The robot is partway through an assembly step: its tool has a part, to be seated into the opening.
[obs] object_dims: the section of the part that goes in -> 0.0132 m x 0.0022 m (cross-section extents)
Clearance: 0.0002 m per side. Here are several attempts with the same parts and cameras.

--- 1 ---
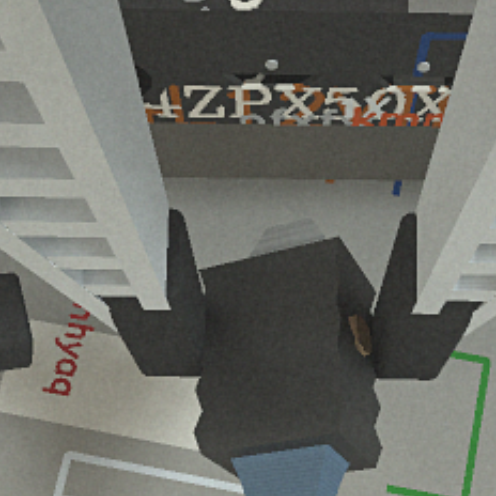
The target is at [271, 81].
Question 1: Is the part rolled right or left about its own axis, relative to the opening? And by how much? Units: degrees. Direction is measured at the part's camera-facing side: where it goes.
24 degrees left

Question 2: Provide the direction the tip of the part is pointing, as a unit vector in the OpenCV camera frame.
[0.00, -0.95, 0.31]

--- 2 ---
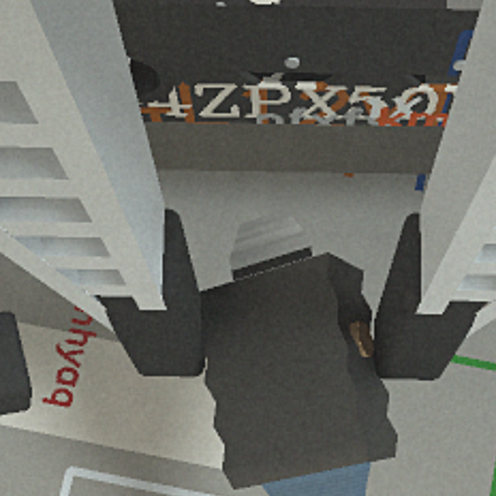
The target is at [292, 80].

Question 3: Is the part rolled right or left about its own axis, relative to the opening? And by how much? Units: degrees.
23 degrees left

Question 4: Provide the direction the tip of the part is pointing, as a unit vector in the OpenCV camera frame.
[-0.20, -0.98, 0.01]

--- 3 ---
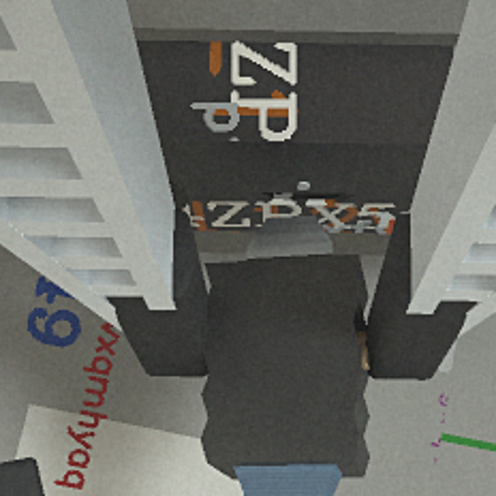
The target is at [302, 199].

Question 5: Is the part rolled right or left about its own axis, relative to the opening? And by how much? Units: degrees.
10 degrees left

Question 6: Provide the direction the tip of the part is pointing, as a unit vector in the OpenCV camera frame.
[0.01, -0.99, 0.15]

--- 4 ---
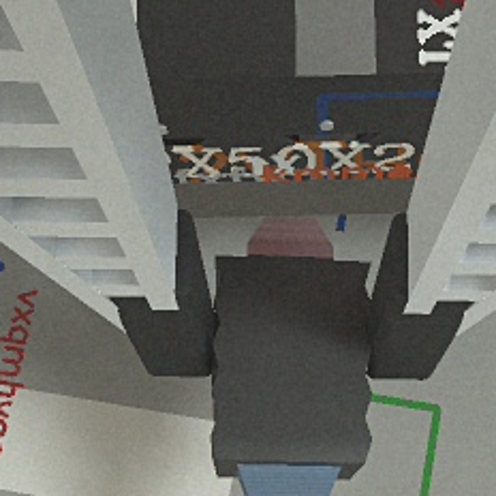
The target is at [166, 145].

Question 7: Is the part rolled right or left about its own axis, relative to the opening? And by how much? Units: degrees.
6 degrees right

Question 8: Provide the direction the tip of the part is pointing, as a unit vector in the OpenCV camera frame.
[0.01, -0.99, 0.15]

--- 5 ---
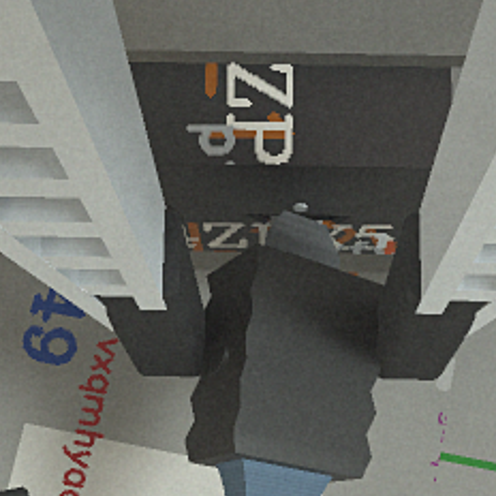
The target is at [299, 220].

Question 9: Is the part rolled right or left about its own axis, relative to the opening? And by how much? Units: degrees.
29 degrees right

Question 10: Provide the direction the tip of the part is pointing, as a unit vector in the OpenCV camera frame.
[0.11, -0.98, 0.14]

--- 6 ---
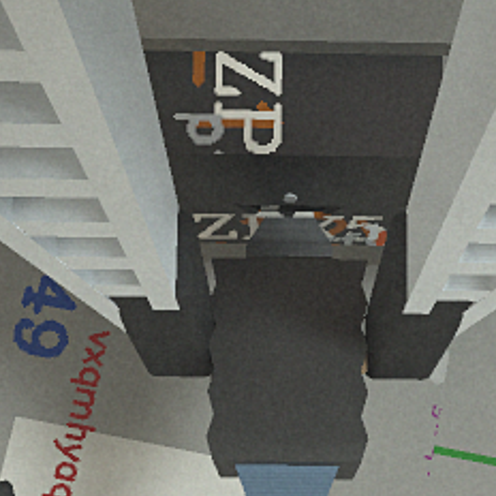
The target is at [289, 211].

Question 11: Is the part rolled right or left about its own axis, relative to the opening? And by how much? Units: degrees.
0 degrees

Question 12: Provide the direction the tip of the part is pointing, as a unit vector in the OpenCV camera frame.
[0.01, -0.99, 0.15]

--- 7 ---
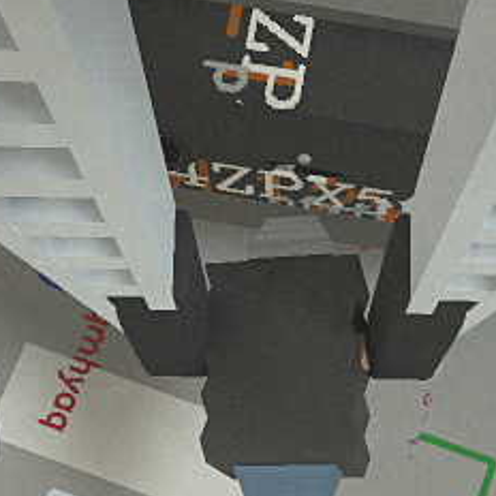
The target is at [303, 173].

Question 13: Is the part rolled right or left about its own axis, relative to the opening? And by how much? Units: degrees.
11 degrees left

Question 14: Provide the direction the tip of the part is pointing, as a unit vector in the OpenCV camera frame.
[0.01, -0.99, 0.15]

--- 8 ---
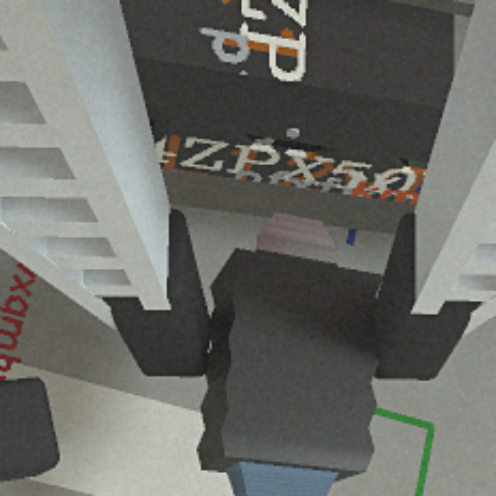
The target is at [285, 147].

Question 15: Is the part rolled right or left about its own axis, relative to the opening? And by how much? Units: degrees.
4 degrees right

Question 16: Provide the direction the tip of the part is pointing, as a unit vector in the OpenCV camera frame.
[0.06, -0.99, 0.14]
